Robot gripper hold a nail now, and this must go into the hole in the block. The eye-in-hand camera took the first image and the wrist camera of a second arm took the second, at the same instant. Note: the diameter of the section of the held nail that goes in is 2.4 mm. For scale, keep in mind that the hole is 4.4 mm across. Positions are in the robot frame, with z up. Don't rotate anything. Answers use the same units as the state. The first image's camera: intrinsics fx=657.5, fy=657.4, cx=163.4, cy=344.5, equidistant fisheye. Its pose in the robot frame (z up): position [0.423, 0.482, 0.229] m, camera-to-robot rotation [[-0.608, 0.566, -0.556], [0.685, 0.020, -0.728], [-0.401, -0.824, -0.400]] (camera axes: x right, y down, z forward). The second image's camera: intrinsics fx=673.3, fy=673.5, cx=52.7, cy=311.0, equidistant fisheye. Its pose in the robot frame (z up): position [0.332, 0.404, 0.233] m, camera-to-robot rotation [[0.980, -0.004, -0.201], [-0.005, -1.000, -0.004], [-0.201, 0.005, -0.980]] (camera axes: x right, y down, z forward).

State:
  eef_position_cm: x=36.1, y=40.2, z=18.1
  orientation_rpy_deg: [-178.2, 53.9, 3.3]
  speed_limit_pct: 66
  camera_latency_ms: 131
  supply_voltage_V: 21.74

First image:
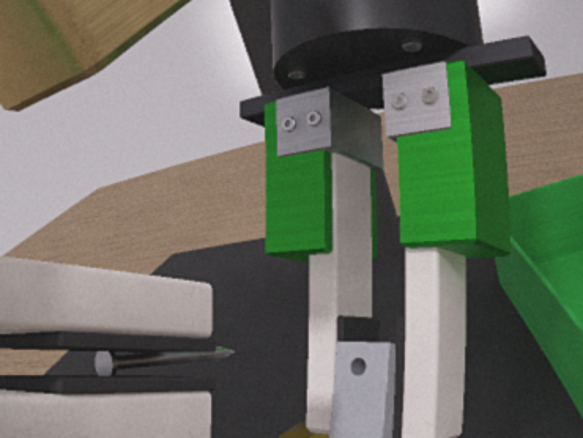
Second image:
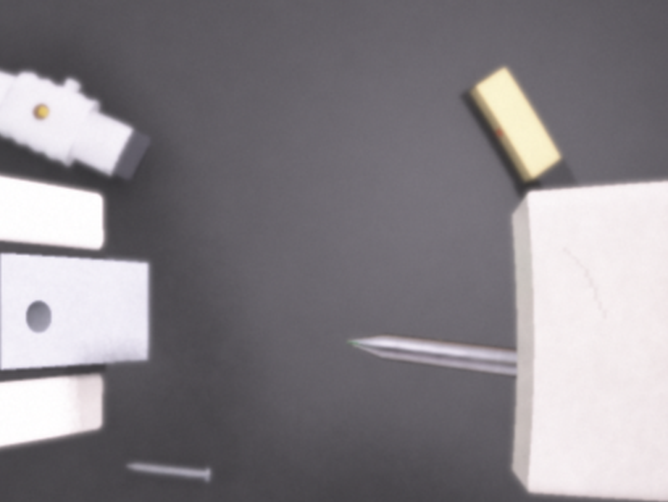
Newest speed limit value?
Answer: 66%

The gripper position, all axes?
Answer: x=36.1, y=40.2, z=18.1
